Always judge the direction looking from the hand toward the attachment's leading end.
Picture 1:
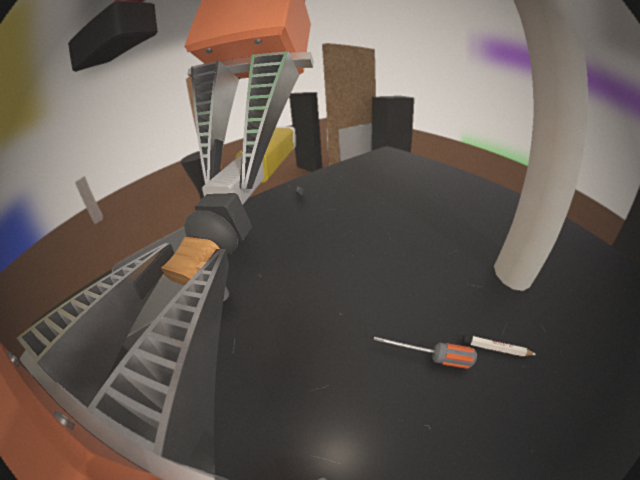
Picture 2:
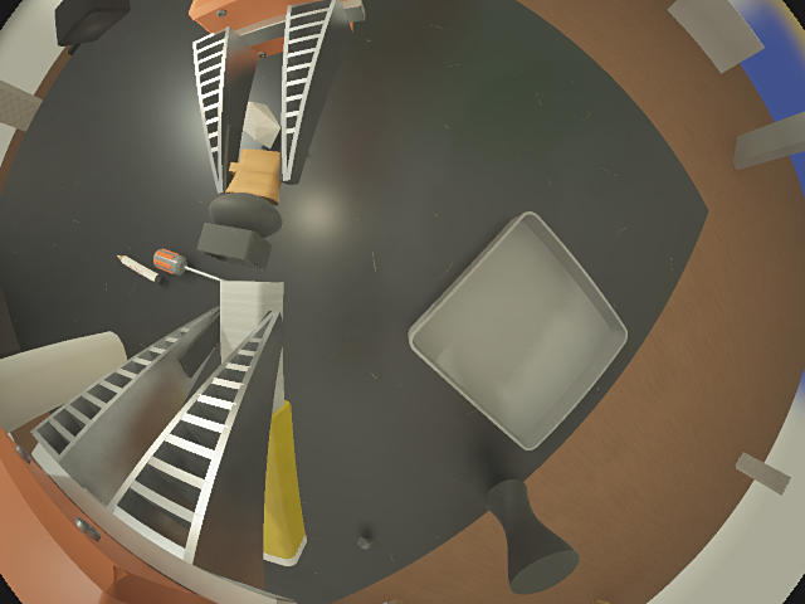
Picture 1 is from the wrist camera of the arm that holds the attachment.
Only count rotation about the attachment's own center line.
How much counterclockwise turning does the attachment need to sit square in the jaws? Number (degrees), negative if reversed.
-11.3

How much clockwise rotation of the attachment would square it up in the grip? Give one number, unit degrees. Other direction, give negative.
11.3
